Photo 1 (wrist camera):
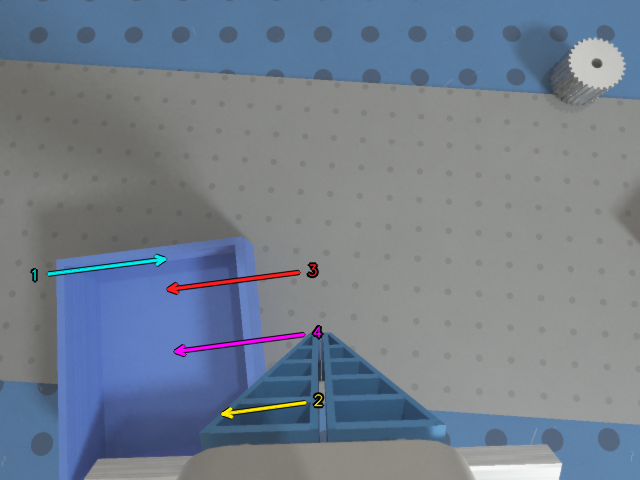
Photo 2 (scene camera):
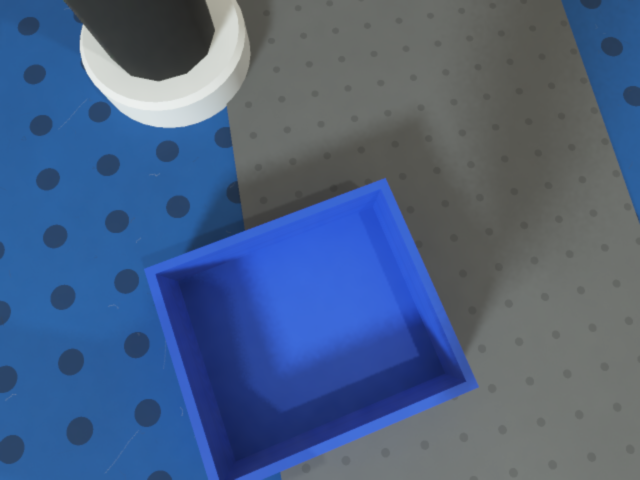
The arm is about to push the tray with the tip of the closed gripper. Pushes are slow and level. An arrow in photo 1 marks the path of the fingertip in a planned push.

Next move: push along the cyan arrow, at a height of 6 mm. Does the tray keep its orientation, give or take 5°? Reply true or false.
false

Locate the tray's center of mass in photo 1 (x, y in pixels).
[173, 352]
